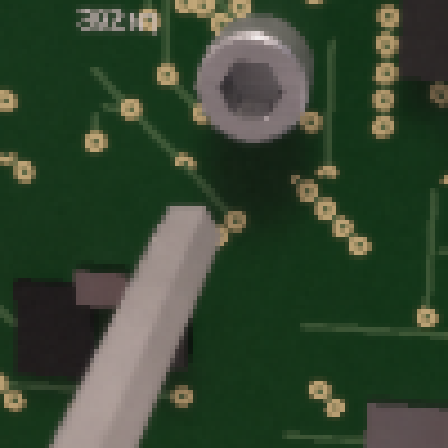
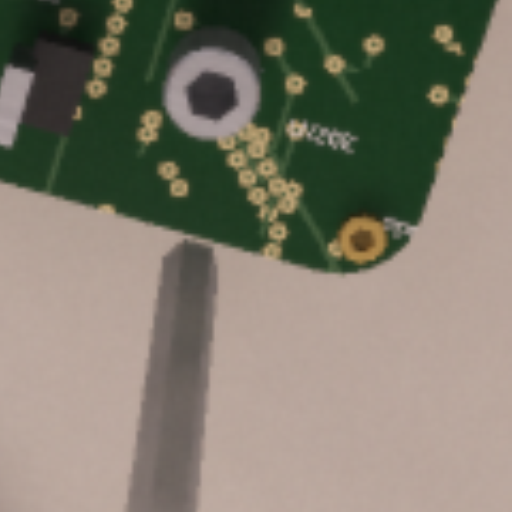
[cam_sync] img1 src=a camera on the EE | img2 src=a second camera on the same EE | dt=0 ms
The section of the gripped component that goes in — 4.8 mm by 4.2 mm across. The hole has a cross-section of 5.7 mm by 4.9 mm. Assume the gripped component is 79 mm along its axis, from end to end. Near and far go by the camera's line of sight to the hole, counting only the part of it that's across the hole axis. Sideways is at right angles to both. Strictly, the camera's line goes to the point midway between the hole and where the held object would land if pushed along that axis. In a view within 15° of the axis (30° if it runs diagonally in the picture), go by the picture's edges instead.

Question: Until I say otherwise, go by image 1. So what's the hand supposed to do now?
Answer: It's lined up and straight, so slide it straight in.
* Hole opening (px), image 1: (250, 90)
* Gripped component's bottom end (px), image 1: (188, 232)
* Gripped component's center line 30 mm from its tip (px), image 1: (115, 397)
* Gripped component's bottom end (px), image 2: (190, 263)
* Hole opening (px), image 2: (211, 95)
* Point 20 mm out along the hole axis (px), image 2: (202, 177)
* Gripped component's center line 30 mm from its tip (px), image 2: (168, 455)
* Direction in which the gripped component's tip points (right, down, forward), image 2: [-0.03, -0.21, 0.98]
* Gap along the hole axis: 37.4 mm
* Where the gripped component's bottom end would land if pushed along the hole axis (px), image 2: (210, 95)
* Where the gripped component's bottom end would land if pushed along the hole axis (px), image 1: (252, 89)
